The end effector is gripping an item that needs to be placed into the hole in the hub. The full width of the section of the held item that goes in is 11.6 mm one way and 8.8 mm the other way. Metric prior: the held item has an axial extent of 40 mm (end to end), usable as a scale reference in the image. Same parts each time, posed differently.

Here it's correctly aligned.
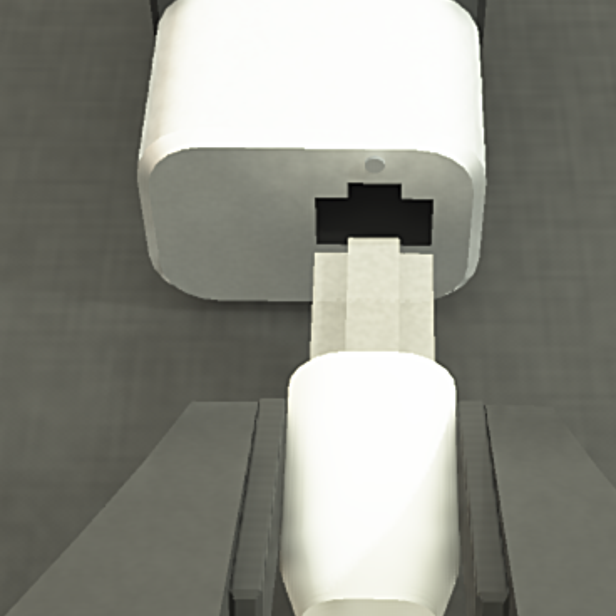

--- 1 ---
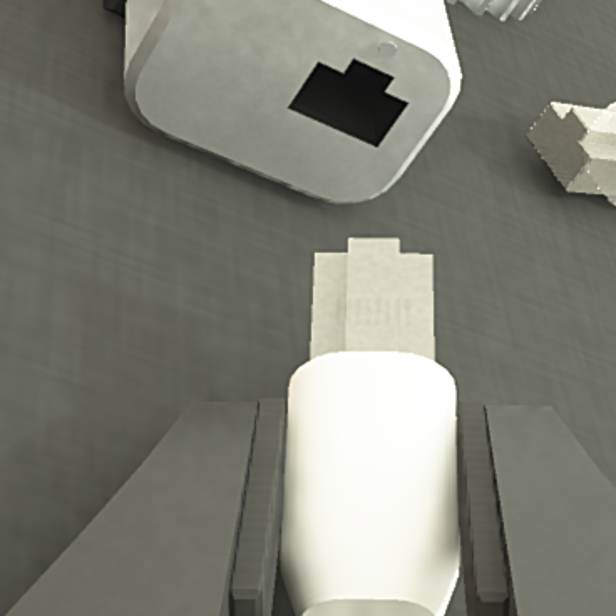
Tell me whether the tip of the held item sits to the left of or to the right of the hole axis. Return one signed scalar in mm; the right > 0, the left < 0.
0

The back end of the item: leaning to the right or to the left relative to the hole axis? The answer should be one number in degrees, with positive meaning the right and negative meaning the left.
-7

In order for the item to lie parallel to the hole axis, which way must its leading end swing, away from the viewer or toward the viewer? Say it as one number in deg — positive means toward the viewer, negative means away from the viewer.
-8

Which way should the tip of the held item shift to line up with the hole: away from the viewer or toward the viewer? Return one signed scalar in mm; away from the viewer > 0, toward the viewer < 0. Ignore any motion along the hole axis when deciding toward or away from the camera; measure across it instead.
0
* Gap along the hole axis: 30 mm

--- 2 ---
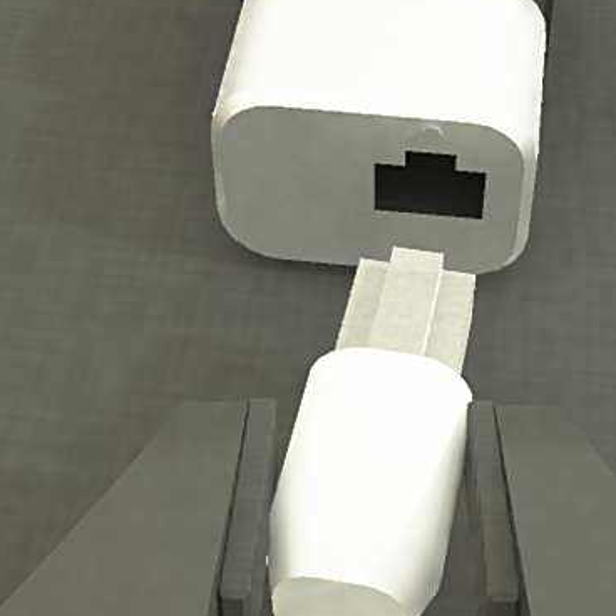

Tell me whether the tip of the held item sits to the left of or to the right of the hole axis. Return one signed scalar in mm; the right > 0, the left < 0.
0

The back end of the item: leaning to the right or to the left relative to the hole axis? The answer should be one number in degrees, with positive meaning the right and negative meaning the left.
-4

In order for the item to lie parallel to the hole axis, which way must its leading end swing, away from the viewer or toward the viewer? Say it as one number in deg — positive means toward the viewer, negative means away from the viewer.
3

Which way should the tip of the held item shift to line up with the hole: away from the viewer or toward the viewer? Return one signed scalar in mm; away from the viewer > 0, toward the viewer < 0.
2
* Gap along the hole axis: 16 mm
